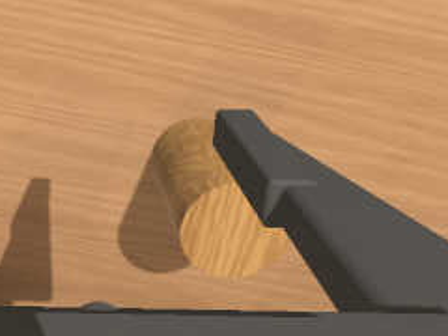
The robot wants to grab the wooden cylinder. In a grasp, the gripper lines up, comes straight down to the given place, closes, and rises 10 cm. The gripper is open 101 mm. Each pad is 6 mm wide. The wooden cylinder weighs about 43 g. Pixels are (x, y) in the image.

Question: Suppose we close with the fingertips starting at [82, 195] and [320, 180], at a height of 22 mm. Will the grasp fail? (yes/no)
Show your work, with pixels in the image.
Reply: Way in: clear.
The fingers overlap it by 30 mm from their tips.
Width at the pads: 41 mm
Once gripped, the pads press on it head-on.
Weight: about 43 g
Center of mass: [213, 191], 1 mm horizontally from the middle of where it's gripped
The pads can hold that.
Answer: no
